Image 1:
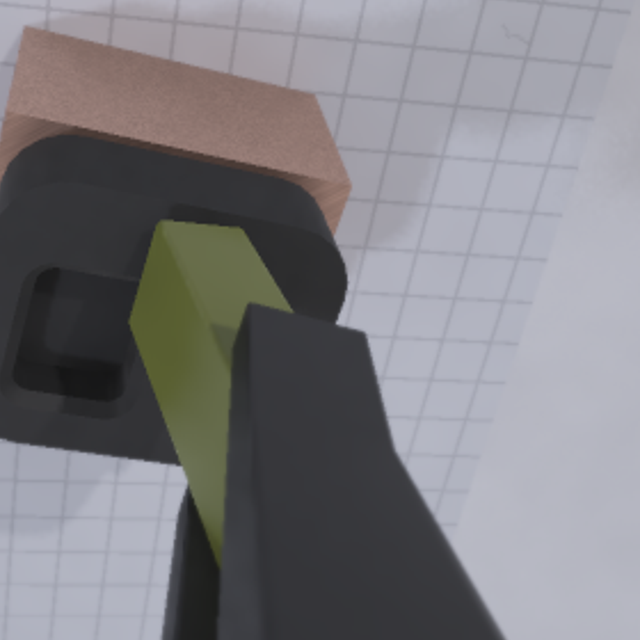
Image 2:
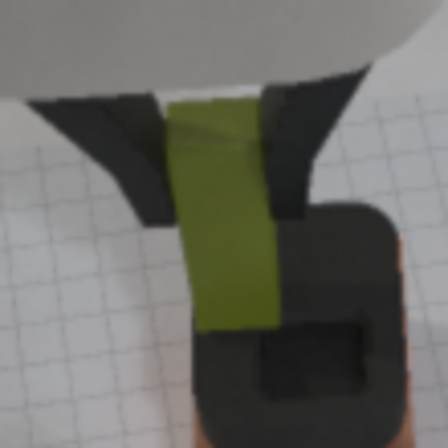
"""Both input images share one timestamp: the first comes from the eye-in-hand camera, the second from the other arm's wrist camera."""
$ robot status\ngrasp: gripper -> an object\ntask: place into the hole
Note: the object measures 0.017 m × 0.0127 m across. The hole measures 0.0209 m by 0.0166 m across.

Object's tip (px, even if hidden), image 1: (184, 274)
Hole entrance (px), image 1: (81, 344)
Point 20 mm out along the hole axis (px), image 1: (80, 436)
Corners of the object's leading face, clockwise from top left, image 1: (160, 222), (236, 230), (207, 322), (133, 318)
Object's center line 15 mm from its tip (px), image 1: (215, 338)
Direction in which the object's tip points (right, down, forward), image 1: [-0.31, -0.44, 0.84]
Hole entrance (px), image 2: (313, 354)
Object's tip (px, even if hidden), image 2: (238, 307)
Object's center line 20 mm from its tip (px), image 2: (229, 239)
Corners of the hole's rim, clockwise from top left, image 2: (260, 320), (363, 315), (367, 389), (262, 395)
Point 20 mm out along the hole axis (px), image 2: (309, 305)
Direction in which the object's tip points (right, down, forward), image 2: [0.07, 0.51, 0.86]
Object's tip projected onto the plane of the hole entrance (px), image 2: (239, 309)
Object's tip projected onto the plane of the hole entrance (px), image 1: (184, 270)
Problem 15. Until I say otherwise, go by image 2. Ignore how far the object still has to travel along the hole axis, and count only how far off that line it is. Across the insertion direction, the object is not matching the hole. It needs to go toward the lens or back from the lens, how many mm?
Toward the lens, 12.3 mm.
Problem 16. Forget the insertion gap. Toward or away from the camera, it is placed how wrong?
Too far away from the camera
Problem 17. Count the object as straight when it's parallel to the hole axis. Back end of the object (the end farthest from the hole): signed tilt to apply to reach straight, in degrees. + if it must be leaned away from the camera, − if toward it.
-11°
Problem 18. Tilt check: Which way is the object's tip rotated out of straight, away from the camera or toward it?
The tip is rotated 11° toward the camera.
